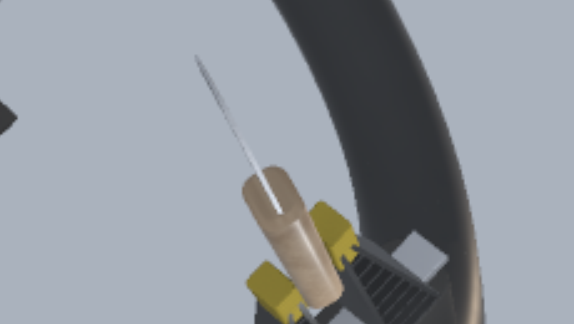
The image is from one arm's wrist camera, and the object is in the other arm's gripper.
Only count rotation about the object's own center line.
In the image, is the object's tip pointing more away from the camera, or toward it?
Toward
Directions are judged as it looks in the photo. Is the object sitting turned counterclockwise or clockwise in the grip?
Clockwise
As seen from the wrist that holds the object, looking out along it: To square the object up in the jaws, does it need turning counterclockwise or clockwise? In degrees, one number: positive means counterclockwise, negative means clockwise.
-20
